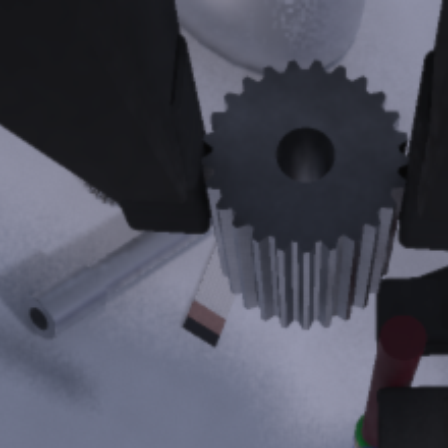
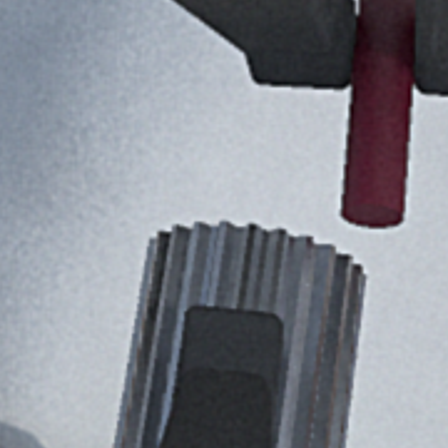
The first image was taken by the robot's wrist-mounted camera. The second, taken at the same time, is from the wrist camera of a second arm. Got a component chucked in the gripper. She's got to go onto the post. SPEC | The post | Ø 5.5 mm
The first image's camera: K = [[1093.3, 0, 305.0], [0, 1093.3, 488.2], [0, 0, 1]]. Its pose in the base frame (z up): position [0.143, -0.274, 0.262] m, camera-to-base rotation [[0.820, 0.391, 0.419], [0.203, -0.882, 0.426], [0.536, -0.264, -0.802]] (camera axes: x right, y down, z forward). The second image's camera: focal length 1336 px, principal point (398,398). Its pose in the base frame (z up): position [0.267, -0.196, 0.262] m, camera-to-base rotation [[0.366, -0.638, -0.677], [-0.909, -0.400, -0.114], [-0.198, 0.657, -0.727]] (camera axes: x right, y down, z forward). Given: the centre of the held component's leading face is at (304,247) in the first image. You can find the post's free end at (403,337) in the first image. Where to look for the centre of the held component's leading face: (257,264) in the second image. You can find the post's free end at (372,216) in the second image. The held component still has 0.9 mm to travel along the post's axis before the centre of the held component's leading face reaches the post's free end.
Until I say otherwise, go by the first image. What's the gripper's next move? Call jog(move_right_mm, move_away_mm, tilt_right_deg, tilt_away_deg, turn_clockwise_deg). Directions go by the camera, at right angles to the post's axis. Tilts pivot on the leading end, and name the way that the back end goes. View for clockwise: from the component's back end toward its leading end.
jog(12.7, -9.6, -1, -3, 0)
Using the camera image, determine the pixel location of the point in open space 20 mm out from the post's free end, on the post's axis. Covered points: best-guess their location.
(418,282)
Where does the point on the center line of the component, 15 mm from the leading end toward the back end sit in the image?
(305,190)
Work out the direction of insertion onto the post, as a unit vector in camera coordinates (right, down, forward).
[0.01, 0.14, 0.99]
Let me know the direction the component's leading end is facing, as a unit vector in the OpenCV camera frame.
[0.00, 0.19, 0.98]
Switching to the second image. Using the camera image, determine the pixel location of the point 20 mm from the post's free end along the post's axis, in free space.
(354,445)
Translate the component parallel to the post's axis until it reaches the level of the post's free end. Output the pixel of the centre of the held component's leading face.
(258,255)
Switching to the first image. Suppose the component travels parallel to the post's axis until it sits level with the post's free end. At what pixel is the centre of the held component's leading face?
(305,250)
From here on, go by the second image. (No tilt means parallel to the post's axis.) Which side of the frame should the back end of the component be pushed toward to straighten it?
Right
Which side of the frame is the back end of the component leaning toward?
Left
